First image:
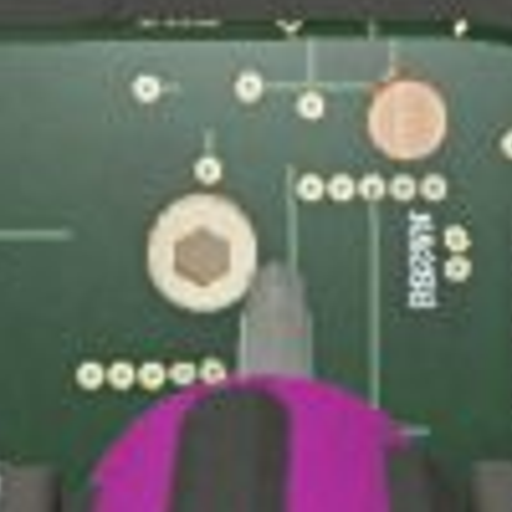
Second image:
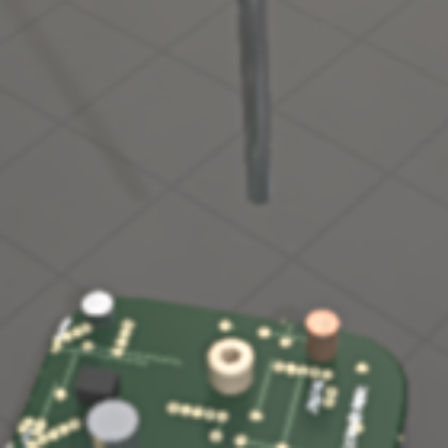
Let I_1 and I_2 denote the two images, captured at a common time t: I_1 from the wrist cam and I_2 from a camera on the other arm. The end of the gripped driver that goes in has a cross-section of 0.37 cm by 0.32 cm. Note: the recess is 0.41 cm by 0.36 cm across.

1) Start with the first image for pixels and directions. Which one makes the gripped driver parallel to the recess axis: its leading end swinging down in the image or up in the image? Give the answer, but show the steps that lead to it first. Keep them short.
Leading end at (276, 292)
50 mm back along its center line: (270, 447)
If it were straight, that would be at (280, 418)
The difference has a component of 28.7 px down in the image
At about 21.41 px/mm, that's 28.7 / 21.41 = 1.3 mm
Its rear end leans asin(1.3 / 50) = 1° that way, so its leading end points up in the image
Answer: down
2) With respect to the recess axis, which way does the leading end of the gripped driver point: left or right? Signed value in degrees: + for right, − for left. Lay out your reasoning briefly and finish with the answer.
Leading end at (276, 292)
50 mm back along its center line: (270, 447)
If it were straight, that would be at (280, 418)
The difference has a component of 10.7 px left
At about 21.63 px/mm, that's 10.7 / 21.63 = 0.5 mm
Its rear end leans asin(0.5 / 50) = 1° that way, so its leading end points right
Answer: 1
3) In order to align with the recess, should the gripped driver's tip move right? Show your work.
Leading end at (276, 292), recess at (202, 257)
Gap along the axis ≈ 34.7 mm
Pushed straight in, it lands at (274, 229)
Its miss has a component of 72.2 px right
Scale that way ≈ 15.5 px/mm
Offset = 72.2 / 15.5 = 4.7 mm
Answer: no
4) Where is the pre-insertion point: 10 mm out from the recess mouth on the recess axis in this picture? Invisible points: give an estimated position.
(200, 274)
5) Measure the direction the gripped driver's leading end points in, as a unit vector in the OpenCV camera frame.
[-0.01, -0.21, 0.98]
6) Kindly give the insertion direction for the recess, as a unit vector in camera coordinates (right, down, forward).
[-0.02, -0.18, 0.98]
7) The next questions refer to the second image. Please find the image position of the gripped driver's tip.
(259, 197)
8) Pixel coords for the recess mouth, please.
(230, 355)
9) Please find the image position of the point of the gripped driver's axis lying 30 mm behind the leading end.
(253, 35)
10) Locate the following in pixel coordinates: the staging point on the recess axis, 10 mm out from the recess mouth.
(229, 314)
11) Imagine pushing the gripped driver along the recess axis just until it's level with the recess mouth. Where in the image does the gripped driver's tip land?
(261, 352)
